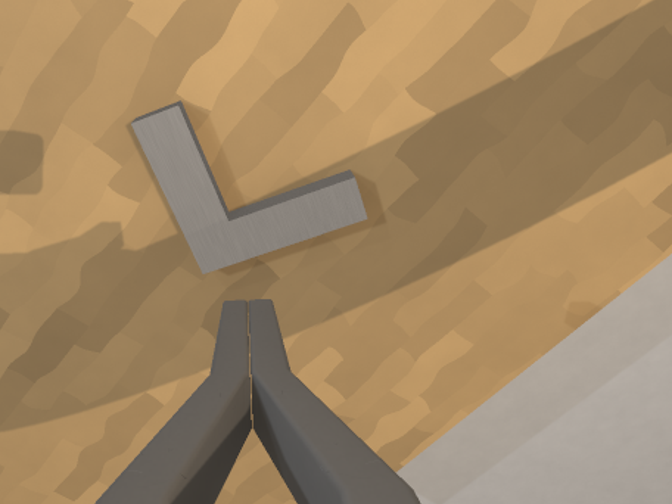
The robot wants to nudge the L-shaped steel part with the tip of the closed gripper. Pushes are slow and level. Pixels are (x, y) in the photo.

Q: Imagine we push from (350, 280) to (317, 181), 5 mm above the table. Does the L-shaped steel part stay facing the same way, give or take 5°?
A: No
